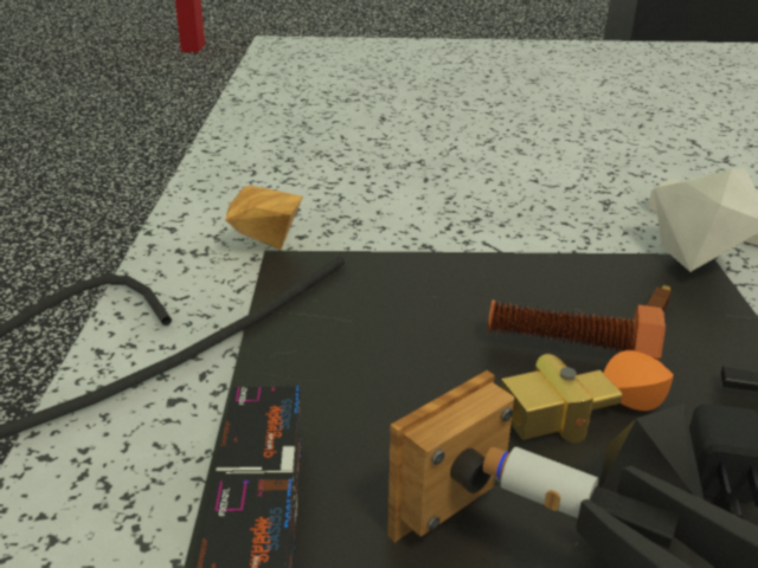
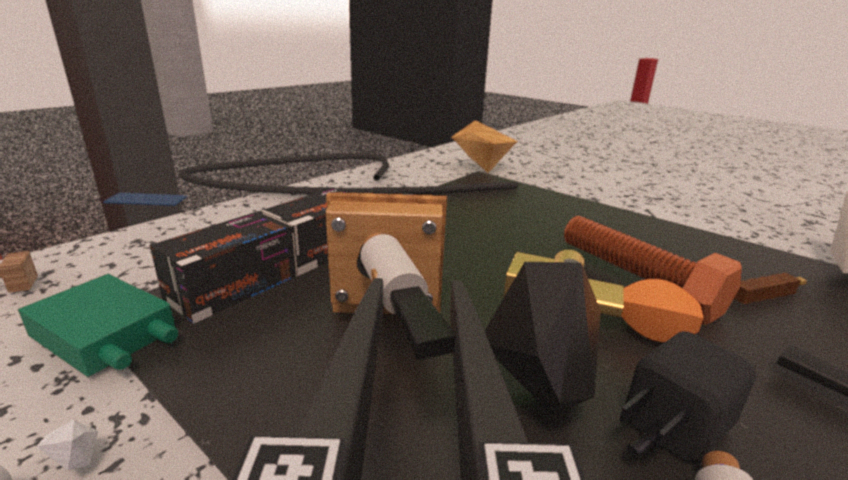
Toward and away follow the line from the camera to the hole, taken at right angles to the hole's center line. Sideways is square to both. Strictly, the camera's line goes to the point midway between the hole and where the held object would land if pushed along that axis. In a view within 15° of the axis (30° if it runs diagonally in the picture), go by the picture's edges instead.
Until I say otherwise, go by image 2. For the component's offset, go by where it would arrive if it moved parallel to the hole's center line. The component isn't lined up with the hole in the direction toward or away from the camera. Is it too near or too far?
Too near
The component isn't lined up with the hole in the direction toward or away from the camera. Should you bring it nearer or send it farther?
Farther
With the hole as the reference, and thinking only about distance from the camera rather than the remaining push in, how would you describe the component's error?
Closer to the camera than the target
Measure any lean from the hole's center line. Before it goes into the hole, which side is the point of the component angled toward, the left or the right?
It's angled toward the left.
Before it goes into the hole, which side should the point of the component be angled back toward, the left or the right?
It should be angled back toward the right.
